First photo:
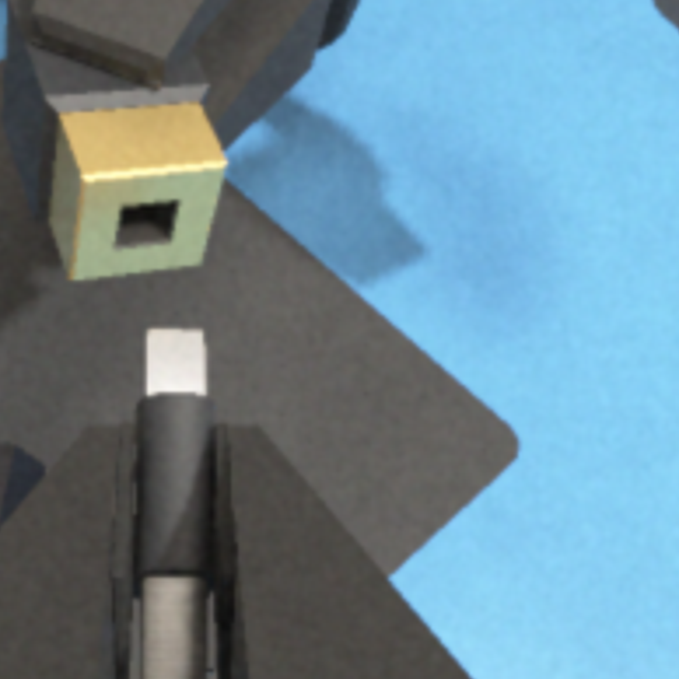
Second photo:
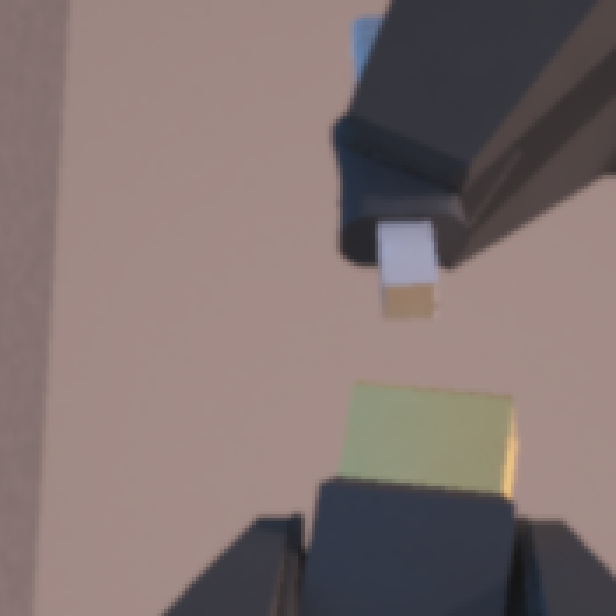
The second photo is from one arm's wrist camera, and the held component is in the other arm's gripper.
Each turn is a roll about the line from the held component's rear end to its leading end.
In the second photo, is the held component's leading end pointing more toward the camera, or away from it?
toward

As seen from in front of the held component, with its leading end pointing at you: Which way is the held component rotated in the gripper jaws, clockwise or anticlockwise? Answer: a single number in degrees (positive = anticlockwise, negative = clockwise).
4.3
